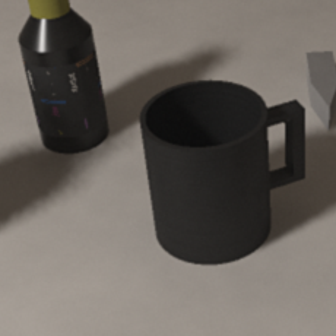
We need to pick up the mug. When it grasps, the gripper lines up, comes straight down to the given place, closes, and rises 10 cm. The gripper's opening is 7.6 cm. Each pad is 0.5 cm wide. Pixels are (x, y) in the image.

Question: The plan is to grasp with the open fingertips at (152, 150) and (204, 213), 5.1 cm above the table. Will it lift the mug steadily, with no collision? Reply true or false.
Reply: false
